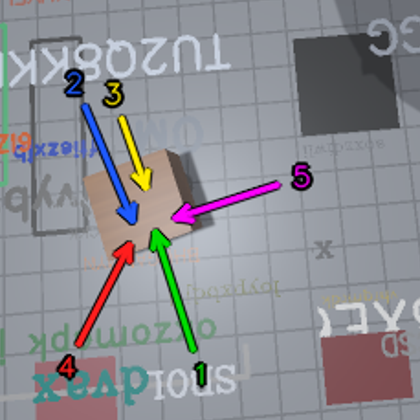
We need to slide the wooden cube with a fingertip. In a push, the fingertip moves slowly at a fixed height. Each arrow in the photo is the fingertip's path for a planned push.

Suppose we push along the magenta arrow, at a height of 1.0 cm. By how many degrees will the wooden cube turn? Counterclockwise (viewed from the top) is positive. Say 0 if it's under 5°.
-18
